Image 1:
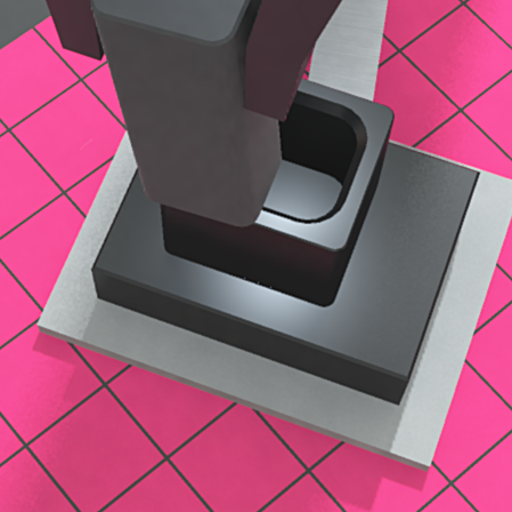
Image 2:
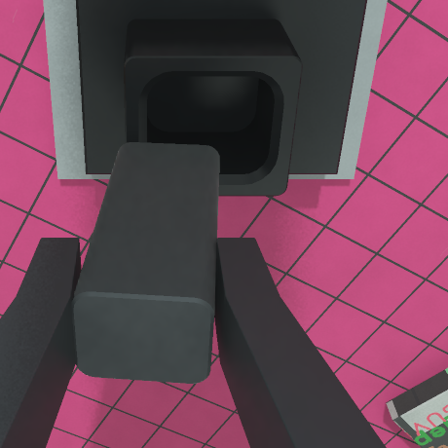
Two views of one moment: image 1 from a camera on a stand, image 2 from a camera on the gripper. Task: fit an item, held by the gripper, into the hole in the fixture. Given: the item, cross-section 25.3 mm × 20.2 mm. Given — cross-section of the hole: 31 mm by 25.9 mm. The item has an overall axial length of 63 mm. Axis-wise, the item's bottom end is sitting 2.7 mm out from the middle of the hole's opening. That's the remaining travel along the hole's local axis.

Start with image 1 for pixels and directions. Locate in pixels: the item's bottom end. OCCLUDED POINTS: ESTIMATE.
(213, 174)
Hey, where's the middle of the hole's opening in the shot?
(277, 148)
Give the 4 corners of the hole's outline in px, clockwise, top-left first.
(230, 76), (366, 121), (327, 223), (187, 176)
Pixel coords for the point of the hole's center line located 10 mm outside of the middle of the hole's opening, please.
(279, 124)
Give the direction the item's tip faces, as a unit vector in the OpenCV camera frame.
[0.08, 0.41, 0.91]
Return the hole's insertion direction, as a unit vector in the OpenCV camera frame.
[-0.01, 0.37, 0.93]
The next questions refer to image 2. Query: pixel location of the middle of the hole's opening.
(209, 130)
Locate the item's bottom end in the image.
(168, 179)
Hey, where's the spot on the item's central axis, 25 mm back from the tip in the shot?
(159, 230)
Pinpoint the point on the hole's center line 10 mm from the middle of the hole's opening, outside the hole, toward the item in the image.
(212, 148)
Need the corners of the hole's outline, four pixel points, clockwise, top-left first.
(146, 79), (278, 79), (267, 178), (146, 178)
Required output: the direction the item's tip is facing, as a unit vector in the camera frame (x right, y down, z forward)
[0.10, -0.57, 0.81]
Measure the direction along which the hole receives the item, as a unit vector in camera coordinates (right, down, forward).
[0.00, -0.58, 0.81]
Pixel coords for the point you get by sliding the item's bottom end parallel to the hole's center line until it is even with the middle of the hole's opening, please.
(167, 174)
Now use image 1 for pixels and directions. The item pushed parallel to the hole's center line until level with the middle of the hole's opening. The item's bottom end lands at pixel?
(213, 180)
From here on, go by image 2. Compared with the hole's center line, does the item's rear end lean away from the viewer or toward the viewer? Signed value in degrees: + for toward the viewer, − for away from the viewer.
+1
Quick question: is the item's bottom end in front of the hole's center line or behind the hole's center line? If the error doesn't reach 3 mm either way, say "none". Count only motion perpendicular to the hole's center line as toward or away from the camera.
Behind
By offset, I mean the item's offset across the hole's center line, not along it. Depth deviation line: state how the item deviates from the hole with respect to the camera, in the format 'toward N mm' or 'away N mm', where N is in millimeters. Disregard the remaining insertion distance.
away 11 mm
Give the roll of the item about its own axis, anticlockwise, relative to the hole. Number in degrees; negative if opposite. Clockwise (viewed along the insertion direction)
0
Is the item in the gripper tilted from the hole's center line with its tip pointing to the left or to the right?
Right
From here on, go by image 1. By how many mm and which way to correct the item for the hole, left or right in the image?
13 mm right
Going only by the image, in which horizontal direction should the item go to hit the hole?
Rightward
